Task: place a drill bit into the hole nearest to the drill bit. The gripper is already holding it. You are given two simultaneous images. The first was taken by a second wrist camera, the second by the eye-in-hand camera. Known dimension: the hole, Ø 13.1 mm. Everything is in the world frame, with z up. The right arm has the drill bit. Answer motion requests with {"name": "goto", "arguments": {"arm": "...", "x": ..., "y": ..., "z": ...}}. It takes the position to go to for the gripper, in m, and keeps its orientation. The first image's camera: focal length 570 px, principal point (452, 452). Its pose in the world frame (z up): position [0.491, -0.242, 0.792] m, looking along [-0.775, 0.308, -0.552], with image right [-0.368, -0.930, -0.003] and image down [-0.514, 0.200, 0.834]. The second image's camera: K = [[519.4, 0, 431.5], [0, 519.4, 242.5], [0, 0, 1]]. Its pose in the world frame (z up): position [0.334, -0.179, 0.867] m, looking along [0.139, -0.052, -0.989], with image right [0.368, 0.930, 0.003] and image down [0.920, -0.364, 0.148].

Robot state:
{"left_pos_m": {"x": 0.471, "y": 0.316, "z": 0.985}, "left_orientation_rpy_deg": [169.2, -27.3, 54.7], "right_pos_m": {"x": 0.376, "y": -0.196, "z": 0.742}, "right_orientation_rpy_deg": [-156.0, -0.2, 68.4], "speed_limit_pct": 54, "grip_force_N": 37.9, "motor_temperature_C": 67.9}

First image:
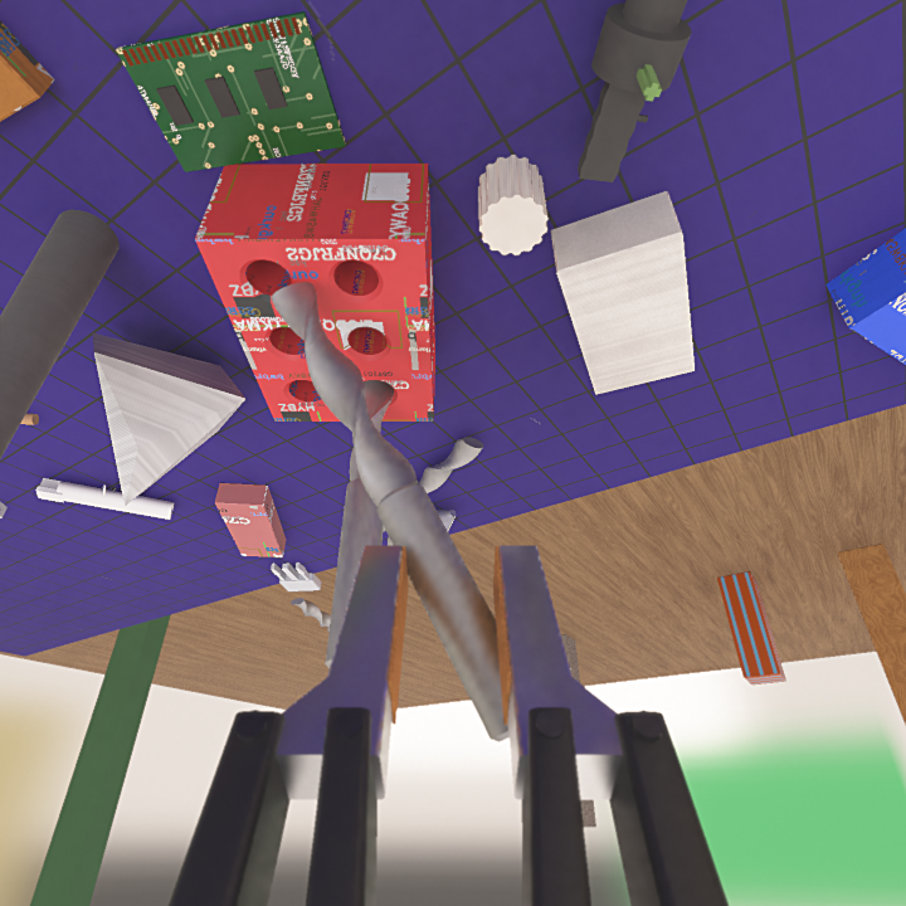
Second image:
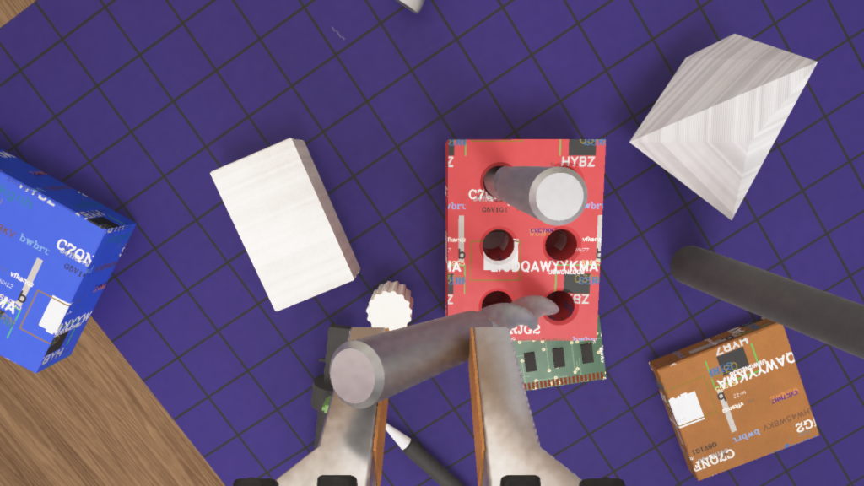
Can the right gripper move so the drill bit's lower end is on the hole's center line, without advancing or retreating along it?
{"name": "goto", "arguments": {"arm": "right", "x": 0.379, "y": -0.189, "z": 0.742}}
